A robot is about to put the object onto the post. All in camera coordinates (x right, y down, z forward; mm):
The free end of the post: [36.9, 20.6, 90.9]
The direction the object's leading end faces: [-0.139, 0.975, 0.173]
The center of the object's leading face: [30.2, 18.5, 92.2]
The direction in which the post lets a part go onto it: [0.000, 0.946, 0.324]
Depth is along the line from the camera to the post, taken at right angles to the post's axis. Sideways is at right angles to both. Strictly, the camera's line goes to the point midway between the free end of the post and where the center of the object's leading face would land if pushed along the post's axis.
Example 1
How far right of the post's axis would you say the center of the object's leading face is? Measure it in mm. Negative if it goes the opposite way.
-7.0
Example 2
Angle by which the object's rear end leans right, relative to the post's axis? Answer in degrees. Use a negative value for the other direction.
4
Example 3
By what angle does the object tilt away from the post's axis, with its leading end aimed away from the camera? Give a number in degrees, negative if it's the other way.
-11
